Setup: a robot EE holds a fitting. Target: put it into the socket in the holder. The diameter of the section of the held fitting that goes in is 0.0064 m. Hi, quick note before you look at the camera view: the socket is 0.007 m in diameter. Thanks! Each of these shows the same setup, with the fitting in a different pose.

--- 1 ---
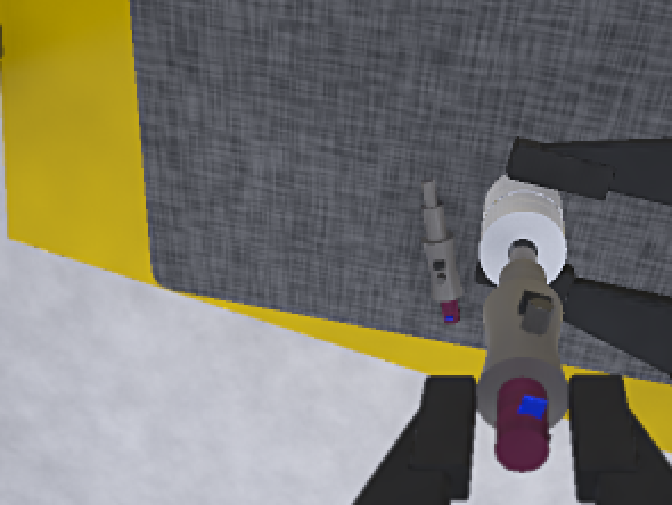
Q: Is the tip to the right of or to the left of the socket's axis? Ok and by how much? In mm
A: 0.0 mm

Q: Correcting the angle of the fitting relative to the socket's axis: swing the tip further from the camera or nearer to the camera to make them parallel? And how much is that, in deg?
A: 0°

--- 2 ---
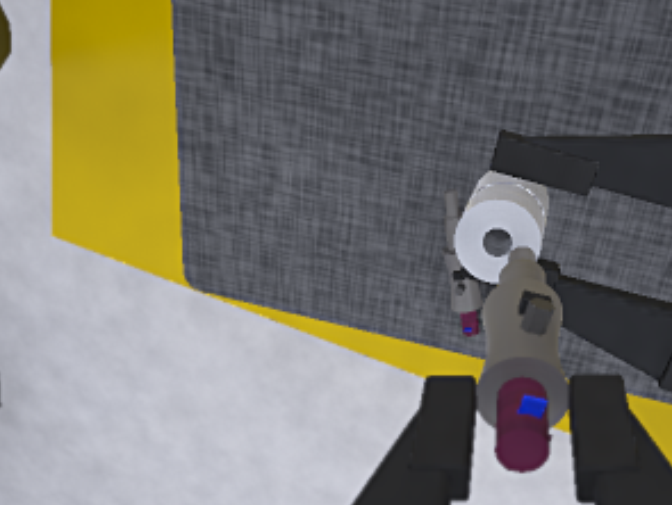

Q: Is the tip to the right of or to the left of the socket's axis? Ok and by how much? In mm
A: 6.6 mm right

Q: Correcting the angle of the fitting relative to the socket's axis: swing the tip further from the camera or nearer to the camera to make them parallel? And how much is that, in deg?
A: 1° further

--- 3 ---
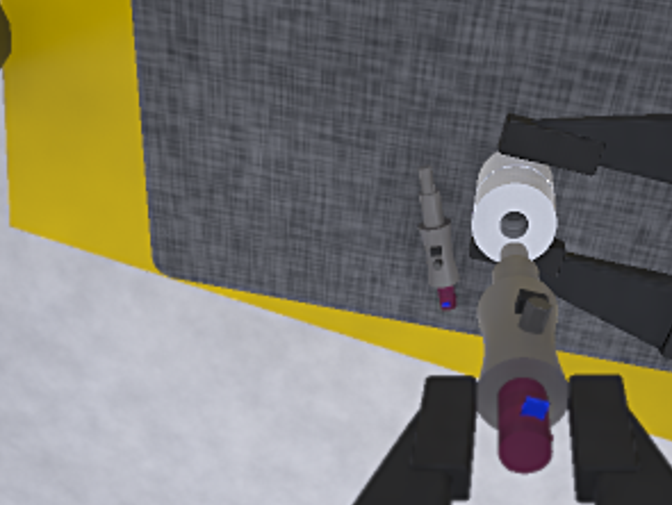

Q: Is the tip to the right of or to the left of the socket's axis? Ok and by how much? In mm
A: 0.2 mm right

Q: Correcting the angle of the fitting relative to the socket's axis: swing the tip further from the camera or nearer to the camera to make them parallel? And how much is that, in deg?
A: 1° further

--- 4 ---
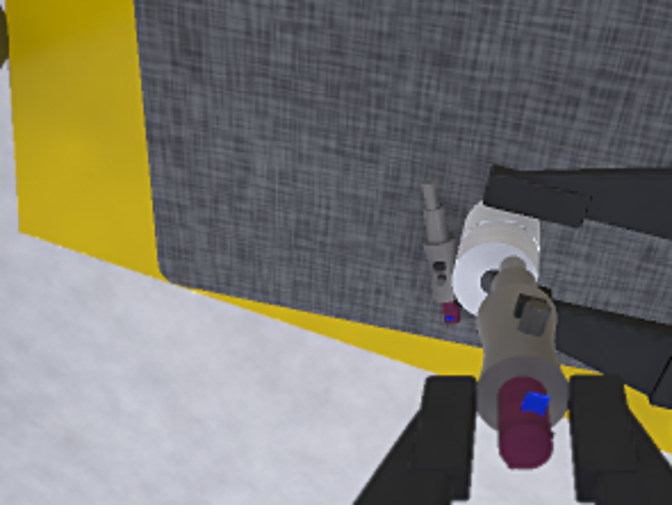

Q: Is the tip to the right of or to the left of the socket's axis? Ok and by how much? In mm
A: 3.8 mm right

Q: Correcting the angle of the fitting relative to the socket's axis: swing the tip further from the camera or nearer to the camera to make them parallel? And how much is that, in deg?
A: 5° nearer

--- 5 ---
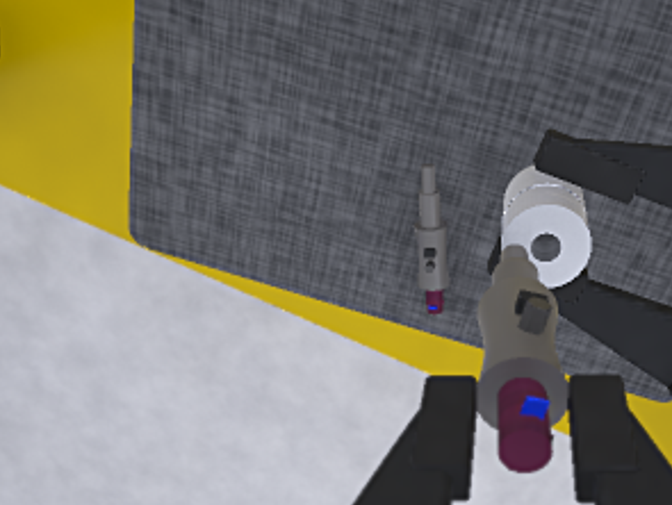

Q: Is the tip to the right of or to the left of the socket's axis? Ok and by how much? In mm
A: 7.3 mm left

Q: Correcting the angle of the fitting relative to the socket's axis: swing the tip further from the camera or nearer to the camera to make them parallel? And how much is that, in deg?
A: 1° further

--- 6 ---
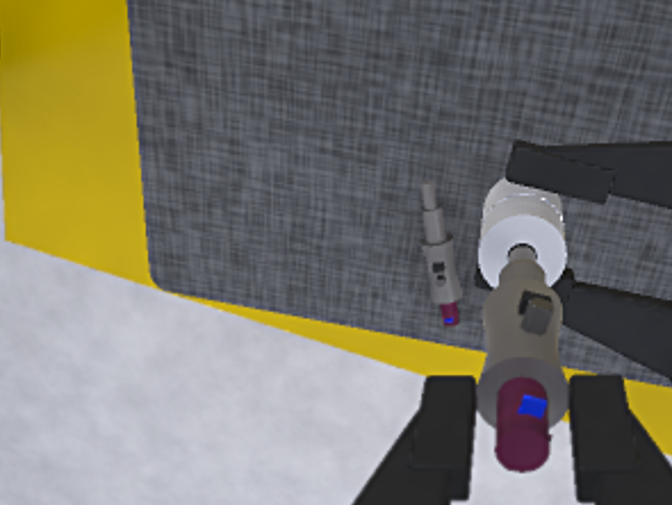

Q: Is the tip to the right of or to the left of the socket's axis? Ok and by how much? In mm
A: 0.0 mm

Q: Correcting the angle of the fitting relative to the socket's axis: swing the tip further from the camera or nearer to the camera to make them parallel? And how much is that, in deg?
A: 0°

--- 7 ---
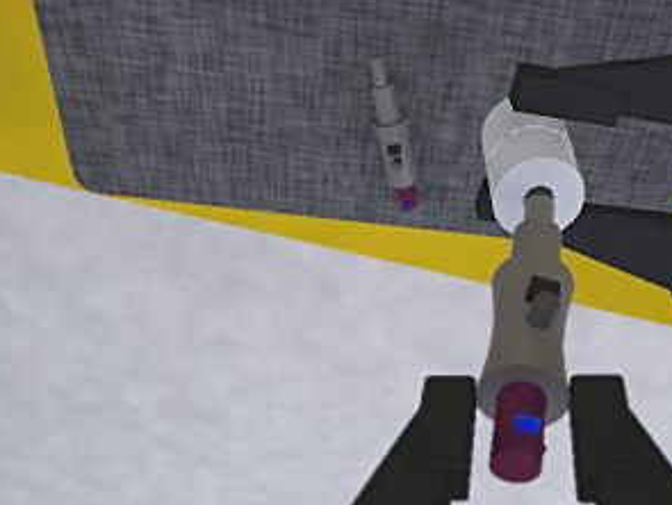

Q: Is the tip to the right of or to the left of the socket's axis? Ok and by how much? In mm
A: 0.0 mm

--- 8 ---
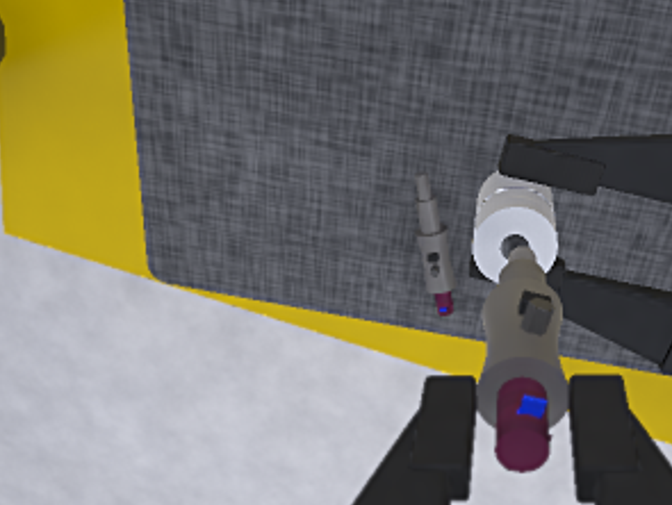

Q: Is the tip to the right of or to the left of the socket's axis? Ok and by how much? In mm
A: 1.7 mm right

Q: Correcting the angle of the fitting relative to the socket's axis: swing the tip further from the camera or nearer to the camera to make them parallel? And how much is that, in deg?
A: 1° nearer
